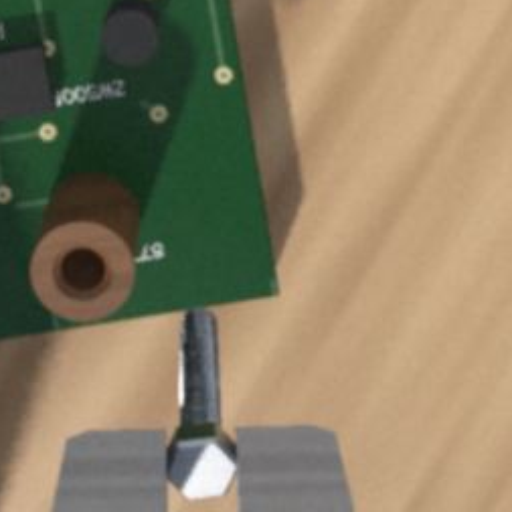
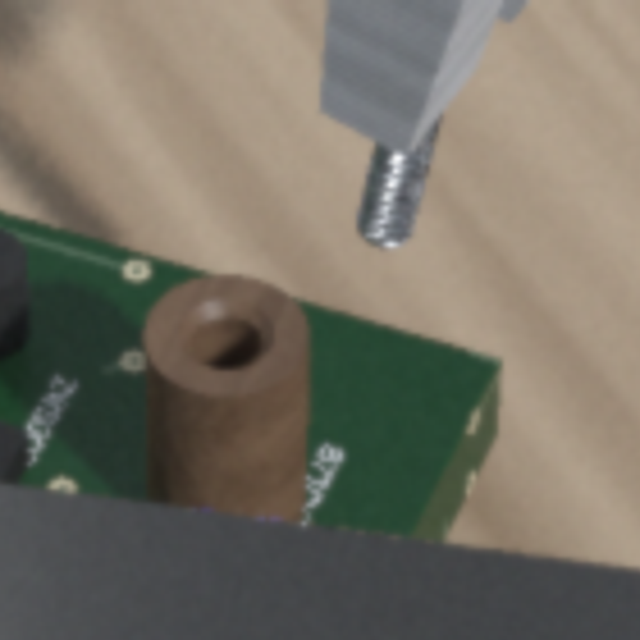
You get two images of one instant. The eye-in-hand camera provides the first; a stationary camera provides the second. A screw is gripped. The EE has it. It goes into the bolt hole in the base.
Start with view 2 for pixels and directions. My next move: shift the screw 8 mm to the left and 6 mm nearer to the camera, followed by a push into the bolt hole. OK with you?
No. Tilt the screw's back end 8° to the left and 4° further from the camera, pivoting on its tip. Then make that move, and guide it straight in.

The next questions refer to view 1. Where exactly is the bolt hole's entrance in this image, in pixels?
(82, 271)

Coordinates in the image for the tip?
(198, 323)

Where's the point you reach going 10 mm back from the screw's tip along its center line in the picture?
(200, 397)

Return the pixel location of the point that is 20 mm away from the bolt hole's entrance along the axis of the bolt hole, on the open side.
(62, 381)

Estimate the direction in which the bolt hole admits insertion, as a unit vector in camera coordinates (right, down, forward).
[0.01, -0.14, 0.99]

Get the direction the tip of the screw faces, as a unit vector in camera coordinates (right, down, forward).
[0.01, -0.29, 0.96]

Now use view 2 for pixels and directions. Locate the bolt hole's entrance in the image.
(226, 334)

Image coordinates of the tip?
(384, 227)

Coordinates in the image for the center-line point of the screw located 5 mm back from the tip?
(400, 162)

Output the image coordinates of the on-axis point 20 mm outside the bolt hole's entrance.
(226, 39)

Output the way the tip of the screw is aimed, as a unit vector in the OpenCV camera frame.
[-0.11, 0.47, 0.88]

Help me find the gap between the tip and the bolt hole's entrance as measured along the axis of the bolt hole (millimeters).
1 mm

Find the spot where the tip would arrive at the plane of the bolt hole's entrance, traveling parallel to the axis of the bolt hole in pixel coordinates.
(383, 248)

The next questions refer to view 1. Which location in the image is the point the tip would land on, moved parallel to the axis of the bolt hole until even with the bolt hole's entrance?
(198, 315)

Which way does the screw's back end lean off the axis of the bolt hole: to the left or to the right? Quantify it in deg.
right, 1°

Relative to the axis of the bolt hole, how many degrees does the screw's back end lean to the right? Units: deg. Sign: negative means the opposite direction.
+1
